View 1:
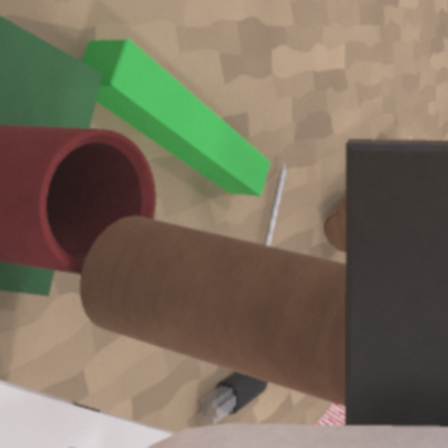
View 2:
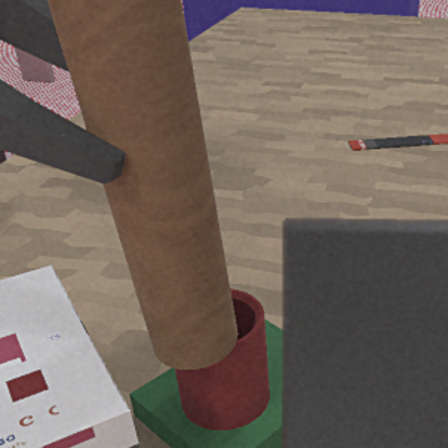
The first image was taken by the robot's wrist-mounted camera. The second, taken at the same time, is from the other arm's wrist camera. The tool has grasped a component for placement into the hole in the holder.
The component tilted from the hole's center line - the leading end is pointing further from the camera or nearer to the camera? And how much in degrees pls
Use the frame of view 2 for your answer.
Further, 4.7°
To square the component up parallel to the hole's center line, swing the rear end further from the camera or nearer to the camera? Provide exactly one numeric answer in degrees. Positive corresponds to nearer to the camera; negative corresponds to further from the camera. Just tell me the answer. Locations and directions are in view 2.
-4.7
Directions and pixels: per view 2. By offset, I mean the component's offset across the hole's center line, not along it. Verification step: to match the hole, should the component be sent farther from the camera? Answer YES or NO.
YES
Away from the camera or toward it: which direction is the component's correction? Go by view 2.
Away from the camera.
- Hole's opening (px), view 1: [104, 203]
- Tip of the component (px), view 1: [121, 271]
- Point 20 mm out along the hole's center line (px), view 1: [166, 209]
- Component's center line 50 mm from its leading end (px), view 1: [287, 317]
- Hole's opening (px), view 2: [215, 316]
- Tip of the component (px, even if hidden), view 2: [196, 341]
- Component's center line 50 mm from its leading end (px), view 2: [169, 227]
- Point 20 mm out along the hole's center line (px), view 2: [210, 273]
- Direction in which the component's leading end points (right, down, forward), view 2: [0.04, 0.74, 0.67]
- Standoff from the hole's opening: 2.4 mm
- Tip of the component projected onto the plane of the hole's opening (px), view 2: [197, 346]
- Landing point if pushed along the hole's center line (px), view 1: [114, 270]
